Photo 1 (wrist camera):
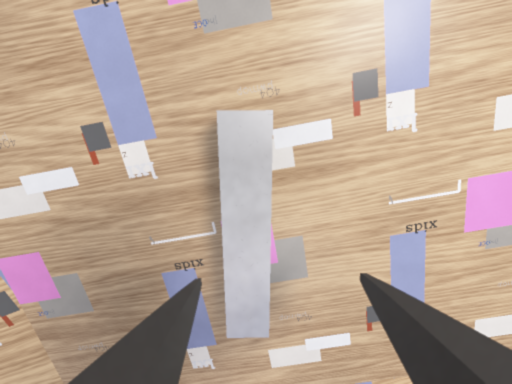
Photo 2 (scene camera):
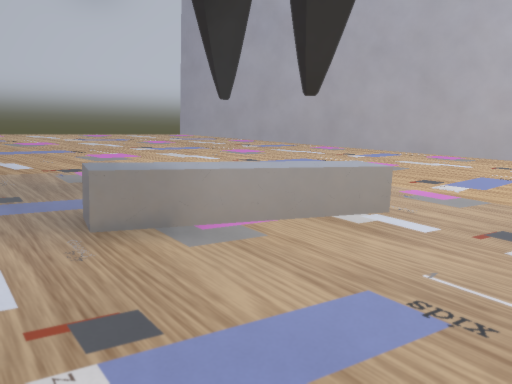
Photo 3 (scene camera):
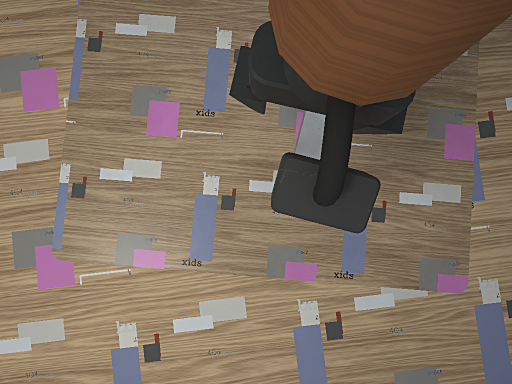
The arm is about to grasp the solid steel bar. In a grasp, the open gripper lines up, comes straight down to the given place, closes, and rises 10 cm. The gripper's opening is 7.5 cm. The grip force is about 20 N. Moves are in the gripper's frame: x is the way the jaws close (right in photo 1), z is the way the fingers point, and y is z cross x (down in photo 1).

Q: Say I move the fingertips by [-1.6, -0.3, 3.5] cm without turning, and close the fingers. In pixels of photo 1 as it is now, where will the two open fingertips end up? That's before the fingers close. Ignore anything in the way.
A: [187, 240] and [308, 237]

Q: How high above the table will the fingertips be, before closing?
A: 1.9 cm

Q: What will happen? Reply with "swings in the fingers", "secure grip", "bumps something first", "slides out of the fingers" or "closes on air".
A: secure grip
